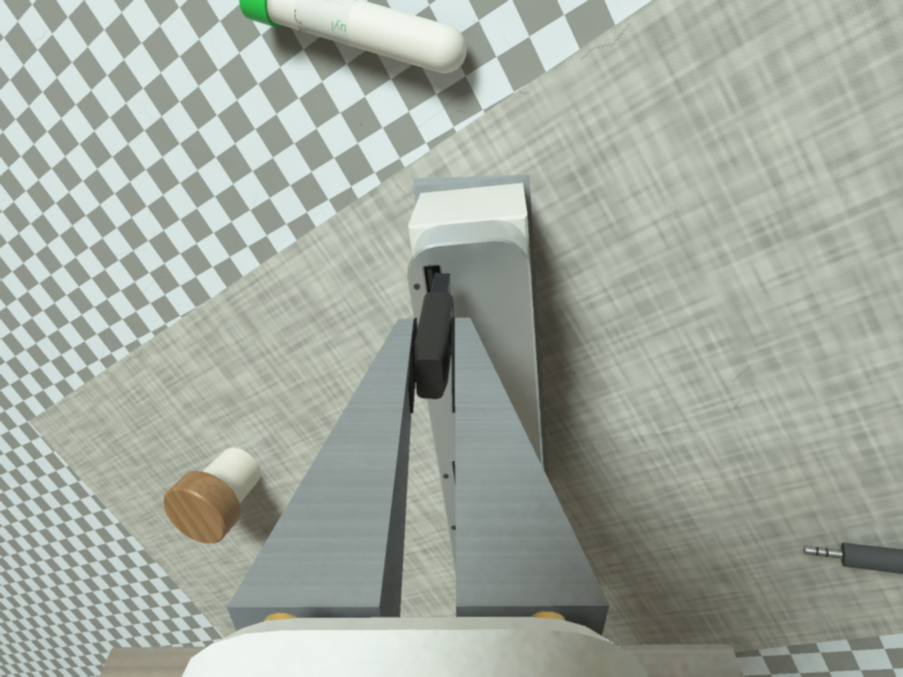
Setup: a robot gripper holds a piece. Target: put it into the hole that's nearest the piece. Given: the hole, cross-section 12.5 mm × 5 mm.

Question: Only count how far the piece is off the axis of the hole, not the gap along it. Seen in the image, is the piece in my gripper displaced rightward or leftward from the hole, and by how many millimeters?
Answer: Rightward, 3 mm
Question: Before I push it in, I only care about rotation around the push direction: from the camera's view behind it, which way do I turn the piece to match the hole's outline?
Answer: Counterclockwise
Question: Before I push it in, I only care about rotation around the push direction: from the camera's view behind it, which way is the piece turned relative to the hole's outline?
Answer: Clockwise
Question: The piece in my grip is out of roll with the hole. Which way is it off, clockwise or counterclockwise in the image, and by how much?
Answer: Clockwise, by 6°.
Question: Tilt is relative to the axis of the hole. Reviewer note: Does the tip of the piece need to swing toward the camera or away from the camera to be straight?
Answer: The tip needs to swing 9° away from the camera.
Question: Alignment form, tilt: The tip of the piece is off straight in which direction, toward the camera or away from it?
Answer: The tip is off straight by 9° toward the camera.
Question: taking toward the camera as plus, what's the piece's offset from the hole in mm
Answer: +2 mm
